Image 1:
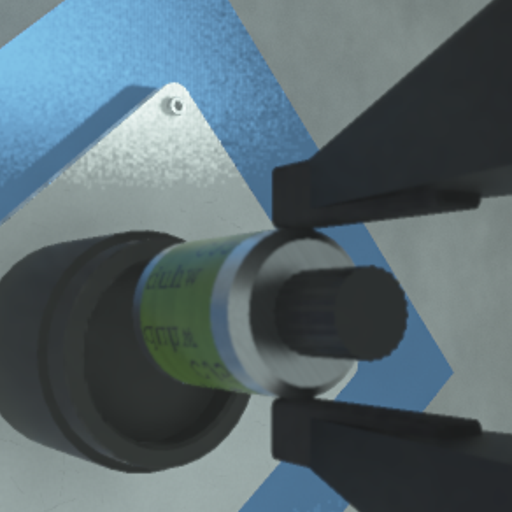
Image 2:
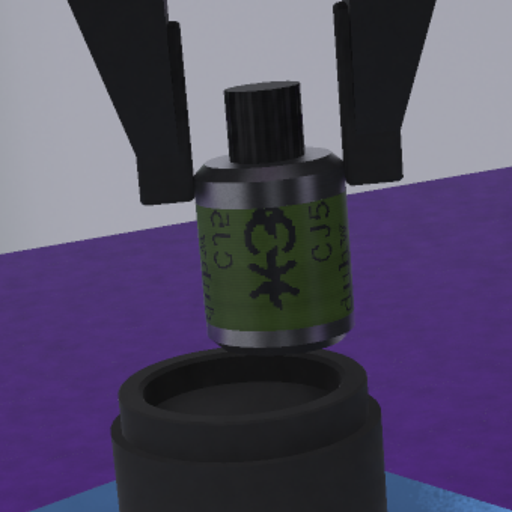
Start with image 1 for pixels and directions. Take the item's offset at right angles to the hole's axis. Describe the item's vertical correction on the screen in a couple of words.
Move it down
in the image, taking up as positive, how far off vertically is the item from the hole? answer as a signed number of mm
+7.6 mm
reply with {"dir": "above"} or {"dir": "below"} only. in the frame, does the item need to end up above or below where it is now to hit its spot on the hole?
{"dir": "below"}
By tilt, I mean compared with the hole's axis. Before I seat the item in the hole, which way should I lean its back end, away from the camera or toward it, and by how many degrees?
Away from the camera, by 2.3 degrees.
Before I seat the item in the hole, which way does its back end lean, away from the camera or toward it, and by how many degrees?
Toward the camera, by 2.3 degrees.
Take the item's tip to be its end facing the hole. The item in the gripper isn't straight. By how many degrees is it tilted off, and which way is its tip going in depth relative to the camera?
2.3°, tip away from the camera
